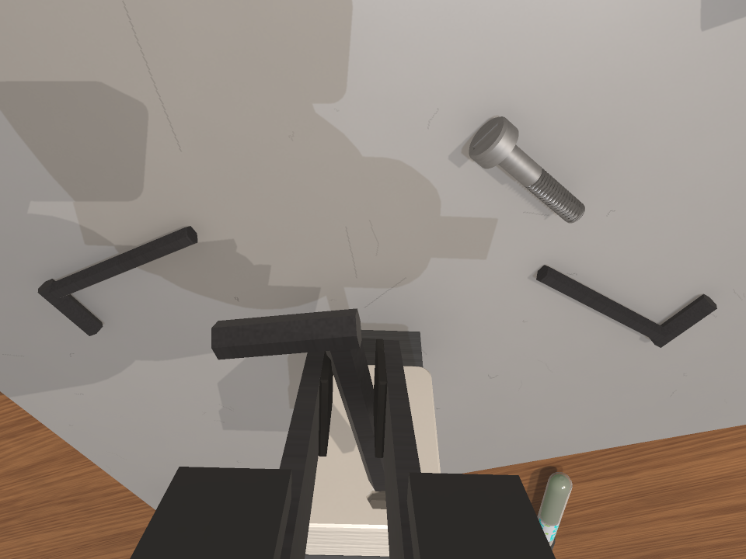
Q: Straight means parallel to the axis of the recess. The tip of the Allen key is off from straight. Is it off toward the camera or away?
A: away
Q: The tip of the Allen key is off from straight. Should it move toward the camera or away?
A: toward
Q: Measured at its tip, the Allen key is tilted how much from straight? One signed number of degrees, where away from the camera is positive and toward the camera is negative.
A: +6°
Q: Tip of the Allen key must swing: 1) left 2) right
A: 1
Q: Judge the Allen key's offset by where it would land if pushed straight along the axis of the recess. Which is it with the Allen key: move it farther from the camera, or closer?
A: Move it farther from the camera, 1 mm.
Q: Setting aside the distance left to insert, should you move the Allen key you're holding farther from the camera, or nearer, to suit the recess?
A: Farther
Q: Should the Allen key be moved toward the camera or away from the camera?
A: away from the camera
